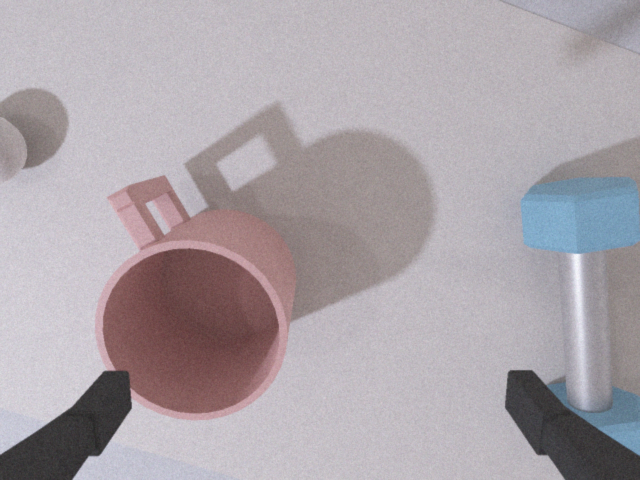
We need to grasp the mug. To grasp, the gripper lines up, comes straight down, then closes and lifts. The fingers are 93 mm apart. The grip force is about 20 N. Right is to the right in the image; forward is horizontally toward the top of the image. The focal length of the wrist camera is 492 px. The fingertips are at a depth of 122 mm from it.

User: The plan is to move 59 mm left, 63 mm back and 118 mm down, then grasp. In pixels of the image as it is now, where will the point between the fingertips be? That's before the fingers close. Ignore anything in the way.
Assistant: [203, 383]

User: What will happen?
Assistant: It slips out as the fingers close.
